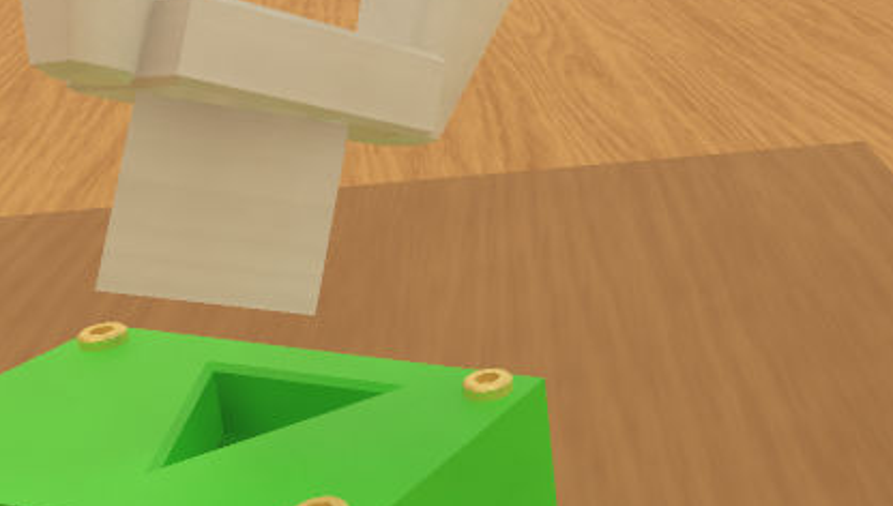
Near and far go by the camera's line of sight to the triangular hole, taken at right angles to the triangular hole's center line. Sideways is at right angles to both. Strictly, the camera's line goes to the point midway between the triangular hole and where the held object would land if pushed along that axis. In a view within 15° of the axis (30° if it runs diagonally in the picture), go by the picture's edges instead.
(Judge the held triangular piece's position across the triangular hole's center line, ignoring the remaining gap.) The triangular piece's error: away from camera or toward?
Toward the camera.

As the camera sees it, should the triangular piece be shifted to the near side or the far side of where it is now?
the far side

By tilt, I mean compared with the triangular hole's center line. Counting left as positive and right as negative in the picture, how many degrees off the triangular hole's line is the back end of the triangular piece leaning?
-18°

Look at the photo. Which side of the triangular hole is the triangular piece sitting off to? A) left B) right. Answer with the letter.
A

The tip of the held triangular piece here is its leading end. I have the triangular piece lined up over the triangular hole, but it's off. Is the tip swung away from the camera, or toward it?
Toward the camera.

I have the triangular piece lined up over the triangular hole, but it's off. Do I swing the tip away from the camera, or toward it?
Away from the camera.

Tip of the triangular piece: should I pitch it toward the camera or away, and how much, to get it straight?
Away, 19°
